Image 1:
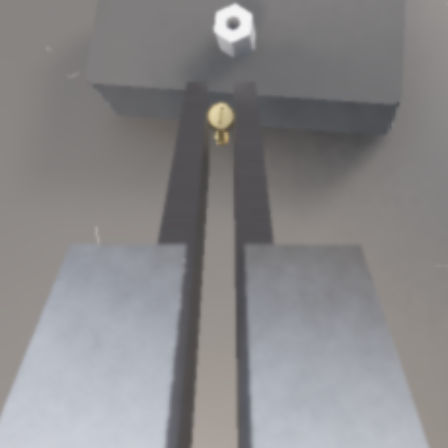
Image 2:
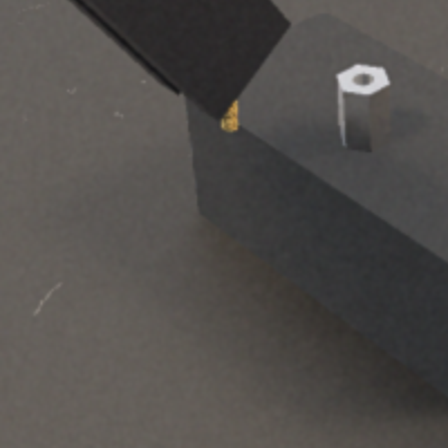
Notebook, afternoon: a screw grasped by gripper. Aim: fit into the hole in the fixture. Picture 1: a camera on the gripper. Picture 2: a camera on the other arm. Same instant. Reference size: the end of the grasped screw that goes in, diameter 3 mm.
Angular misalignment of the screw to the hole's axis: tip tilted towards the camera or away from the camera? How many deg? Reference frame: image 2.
Can't tell exactly from this view: probably between 9 deg towards and 31 deg away. A closer look or another angle would help.
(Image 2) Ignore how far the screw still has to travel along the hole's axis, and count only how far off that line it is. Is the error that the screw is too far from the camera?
No
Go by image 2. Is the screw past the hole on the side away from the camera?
No
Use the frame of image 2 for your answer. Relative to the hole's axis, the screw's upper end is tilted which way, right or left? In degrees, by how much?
Unclear from this view: probably between 19 deg left and 13 deg right. I'd look again from closer, or from another side.
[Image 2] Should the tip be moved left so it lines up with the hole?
no
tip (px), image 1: [221, 140]
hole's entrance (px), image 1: [233, 23]
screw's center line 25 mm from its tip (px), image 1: [220, 116]
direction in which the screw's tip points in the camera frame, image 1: [0.00, 0.29, 0.96]
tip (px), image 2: [229, 126]
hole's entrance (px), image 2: [363, 79]
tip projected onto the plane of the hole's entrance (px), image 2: [232, 155]
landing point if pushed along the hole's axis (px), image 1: [224, 146]
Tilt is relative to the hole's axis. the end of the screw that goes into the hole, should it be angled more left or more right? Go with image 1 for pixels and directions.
right
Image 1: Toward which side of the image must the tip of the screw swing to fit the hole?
Right
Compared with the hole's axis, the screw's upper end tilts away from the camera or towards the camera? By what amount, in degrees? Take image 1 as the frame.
towards, 4 deg
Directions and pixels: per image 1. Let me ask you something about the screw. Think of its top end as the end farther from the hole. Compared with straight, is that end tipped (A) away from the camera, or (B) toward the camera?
B
